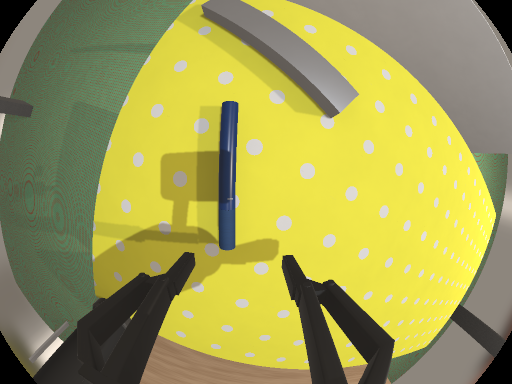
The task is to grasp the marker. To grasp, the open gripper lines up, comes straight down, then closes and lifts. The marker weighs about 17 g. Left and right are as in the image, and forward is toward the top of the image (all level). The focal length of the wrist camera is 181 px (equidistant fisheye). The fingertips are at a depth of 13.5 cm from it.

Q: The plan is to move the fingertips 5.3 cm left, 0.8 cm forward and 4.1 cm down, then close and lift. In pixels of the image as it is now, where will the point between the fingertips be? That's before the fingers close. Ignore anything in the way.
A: (189, 233)

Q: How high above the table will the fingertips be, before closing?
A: 0.7 cm

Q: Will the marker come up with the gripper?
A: No

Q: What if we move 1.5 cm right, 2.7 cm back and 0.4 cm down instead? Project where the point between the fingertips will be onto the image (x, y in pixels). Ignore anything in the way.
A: (256, 285)

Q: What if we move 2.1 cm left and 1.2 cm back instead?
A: (213, 273)

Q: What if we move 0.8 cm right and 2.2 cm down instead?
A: (248, 250)

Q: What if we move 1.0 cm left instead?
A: (224, 261)
